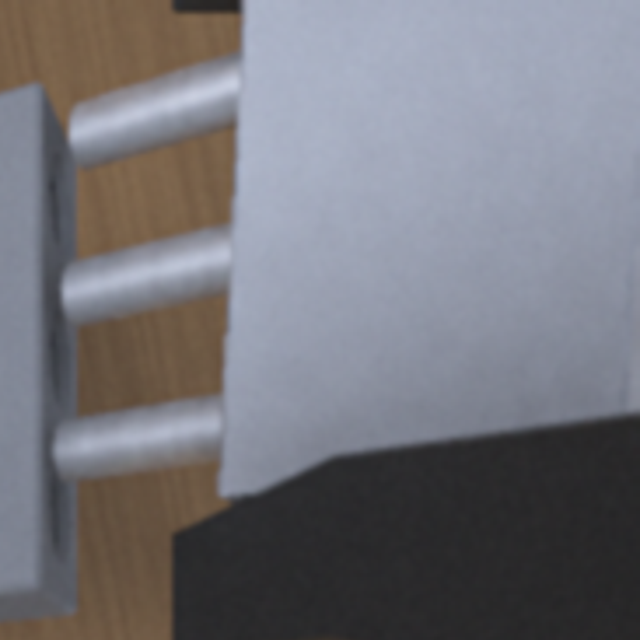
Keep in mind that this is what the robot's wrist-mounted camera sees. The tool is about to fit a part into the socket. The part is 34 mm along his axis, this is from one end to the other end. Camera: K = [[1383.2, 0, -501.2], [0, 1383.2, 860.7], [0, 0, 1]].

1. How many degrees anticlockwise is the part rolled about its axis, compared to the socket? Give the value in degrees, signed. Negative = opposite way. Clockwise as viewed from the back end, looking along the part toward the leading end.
0

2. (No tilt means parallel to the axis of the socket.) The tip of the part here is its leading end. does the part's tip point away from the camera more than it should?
yes

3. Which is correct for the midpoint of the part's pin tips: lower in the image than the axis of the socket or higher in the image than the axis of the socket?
Higher

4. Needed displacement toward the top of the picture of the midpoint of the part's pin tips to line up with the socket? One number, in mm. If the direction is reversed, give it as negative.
-4.6
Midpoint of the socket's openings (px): (60, 360)
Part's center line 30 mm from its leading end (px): (560, 182)
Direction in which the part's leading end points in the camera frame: [-0.73, -0.05, 0.69]
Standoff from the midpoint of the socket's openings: 1.1 mm
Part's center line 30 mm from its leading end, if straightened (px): (562, 192)
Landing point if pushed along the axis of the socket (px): (58, 298)
